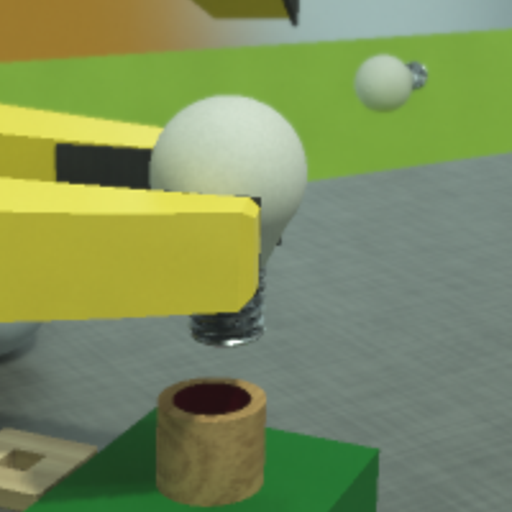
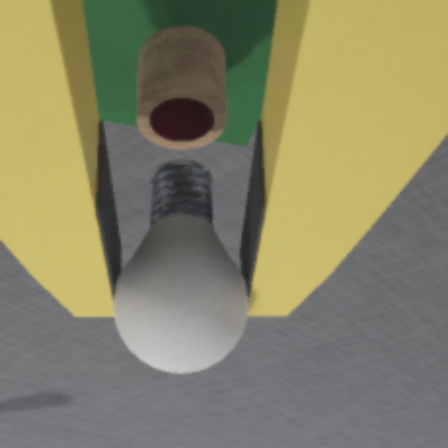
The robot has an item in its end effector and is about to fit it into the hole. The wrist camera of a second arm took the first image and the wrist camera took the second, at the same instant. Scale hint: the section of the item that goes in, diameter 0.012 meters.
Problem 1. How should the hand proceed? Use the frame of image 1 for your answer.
Move the item 2.0 mm to the left. Then slide it straight in.
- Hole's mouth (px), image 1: [212, 398]
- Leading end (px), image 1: [226, 333]
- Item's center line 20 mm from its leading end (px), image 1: [228, 212]
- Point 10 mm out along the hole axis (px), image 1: [213, 340]
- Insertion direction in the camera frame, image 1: [-0.07, 0.97, 0.25]
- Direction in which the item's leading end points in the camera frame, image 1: [-0.07, 0.96, 0.26]
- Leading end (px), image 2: [181, 177]
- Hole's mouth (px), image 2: [181, 120]
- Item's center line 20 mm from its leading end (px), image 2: [181, 273]
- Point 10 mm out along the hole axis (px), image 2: [182, 165]
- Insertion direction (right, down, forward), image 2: [0.00, -0.94, 0.34]
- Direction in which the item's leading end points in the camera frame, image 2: [0.01, -0.94, 0.34]
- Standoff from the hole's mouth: 11.3 mm
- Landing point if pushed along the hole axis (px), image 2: [181, 127]
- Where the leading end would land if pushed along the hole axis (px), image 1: [224, 399]
